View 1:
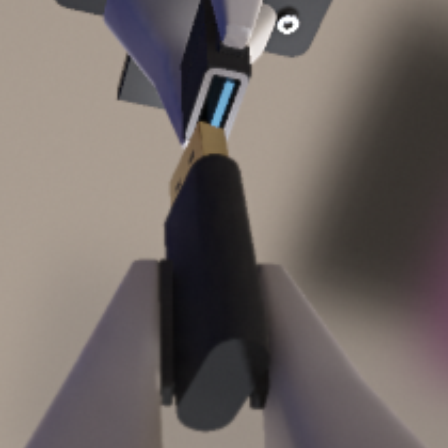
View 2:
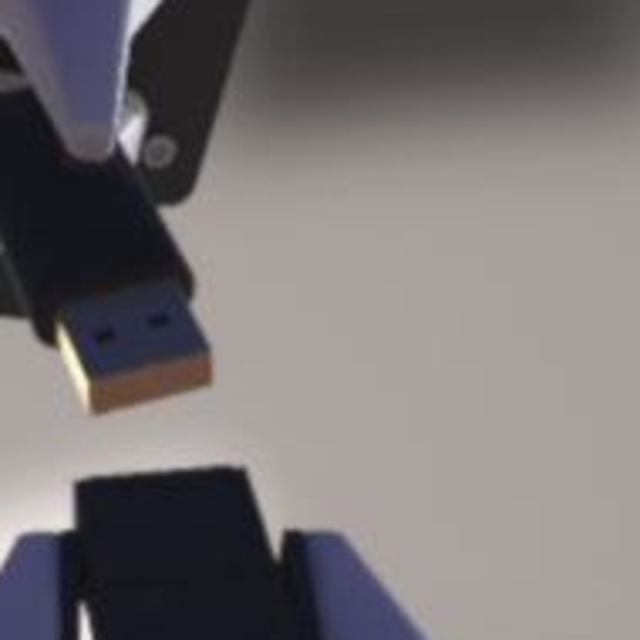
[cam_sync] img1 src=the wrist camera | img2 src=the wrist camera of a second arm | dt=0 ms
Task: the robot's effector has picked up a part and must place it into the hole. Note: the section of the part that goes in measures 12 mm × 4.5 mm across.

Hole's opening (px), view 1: [216, 108]
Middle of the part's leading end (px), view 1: [196, 156]
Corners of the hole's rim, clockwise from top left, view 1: [213, 73], [242, 79], [219, 141], [191, 136]
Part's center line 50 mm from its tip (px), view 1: [221, 384]
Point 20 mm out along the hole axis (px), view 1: [221, 186]
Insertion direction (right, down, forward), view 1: [0.03, -0.75, 0.66]
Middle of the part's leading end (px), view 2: [151, 384]
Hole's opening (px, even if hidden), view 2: [156, 501]
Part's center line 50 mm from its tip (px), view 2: [26, 118]
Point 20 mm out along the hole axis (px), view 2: [120, 361]
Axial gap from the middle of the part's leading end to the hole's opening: 12.0 mm
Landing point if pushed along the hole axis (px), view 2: [175, 471]
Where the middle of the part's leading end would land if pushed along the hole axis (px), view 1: [194, 112]
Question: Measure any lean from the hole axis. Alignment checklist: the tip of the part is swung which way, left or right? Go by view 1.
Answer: left
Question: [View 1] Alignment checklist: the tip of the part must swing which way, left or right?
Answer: right
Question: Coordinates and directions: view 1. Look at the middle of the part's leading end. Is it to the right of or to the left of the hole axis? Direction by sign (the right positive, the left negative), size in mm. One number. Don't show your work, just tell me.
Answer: -3.6
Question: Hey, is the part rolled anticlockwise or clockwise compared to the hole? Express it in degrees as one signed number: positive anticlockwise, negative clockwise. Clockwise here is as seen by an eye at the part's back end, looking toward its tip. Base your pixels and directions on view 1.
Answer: -7.5
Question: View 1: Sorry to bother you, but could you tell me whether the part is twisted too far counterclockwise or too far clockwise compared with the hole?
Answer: Clockwise
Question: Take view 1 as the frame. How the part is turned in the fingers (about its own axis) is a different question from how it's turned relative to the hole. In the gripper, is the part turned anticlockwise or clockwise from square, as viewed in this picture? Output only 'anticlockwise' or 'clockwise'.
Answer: clockwise
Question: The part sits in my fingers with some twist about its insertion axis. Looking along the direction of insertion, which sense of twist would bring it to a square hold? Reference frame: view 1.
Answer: Counterclockwise
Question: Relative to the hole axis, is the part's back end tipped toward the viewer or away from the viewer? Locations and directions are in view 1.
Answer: Toward
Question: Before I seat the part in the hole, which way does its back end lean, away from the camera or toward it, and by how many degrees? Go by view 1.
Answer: Toward the camera, by 6.4 degrees.
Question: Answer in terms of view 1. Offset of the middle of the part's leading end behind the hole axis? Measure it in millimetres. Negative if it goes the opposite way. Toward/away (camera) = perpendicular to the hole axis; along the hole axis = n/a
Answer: 0.3
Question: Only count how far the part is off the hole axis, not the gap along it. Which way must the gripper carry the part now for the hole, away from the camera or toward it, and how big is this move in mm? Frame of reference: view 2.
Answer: Away from the camera, 2.9 mm.
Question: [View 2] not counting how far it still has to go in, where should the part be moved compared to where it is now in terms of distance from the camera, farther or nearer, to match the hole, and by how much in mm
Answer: farther, 2.9 mm
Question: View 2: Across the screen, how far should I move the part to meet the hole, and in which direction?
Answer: 2.3 mm to the left
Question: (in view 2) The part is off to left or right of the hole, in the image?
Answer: Right
